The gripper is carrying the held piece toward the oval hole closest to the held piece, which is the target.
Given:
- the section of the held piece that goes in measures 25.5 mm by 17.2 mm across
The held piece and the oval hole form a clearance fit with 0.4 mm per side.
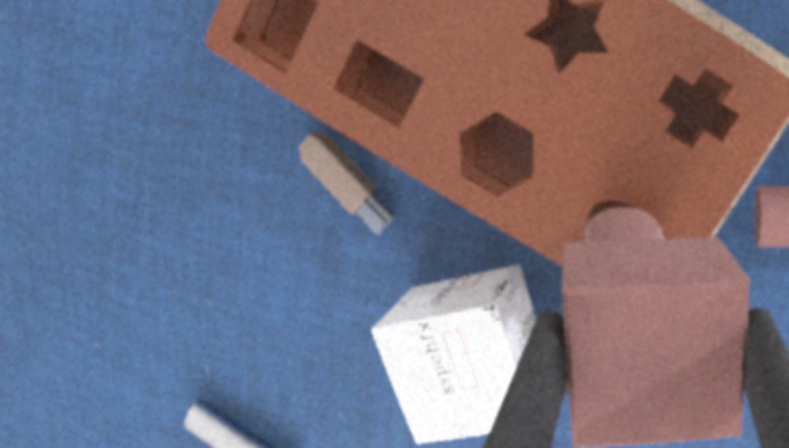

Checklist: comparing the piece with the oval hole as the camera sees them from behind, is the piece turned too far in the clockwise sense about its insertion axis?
No
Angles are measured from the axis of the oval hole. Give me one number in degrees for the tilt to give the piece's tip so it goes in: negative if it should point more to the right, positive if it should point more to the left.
-6°
